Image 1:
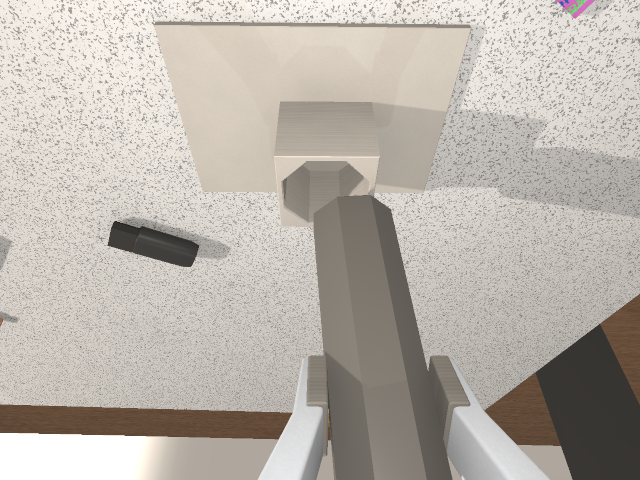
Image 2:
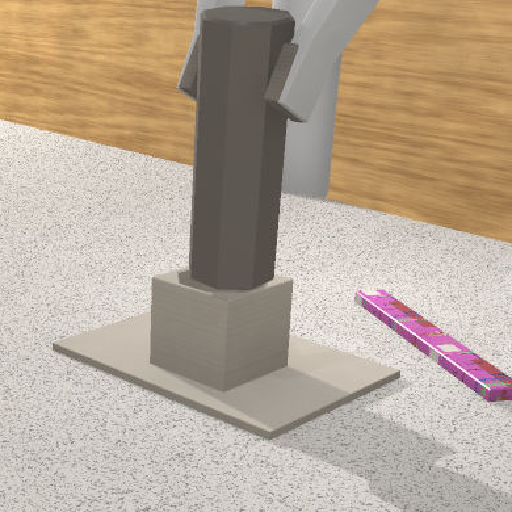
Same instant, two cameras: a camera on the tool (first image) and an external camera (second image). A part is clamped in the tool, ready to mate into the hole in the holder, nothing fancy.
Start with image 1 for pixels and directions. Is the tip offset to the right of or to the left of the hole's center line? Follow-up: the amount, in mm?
right, 11 mm

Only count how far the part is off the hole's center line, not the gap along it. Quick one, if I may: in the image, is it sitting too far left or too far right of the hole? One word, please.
right

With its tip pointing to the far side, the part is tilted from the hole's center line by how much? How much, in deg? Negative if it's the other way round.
-4

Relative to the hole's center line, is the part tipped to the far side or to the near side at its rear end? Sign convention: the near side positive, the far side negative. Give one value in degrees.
-4

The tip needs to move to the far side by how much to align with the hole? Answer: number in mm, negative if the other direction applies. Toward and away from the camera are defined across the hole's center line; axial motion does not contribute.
-10

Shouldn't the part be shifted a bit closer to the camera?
Yes

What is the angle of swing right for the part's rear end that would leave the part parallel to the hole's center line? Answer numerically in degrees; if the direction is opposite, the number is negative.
-4

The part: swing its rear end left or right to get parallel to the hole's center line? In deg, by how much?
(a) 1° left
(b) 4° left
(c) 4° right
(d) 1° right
b
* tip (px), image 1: (350, 219)
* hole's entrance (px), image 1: (325, 195)
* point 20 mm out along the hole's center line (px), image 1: (326, 227)
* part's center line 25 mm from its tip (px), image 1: (357, 264)
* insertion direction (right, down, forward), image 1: [0.00, -0.78, 0.63]
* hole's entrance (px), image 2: (222, 277)
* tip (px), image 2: (230, 274)
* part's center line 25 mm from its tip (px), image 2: (234, 219)
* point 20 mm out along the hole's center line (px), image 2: (224, 234)
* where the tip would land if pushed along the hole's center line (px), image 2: (229, 288)
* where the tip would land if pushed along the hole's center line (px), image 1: (350, 209)

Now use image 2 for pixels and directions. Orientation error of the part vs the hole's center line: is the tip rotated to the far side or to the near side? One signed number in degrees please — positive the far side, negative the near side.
6

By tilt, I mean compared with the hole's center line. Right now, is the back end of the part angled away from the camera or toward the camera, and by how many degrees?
Toward the camera, 6 degrees
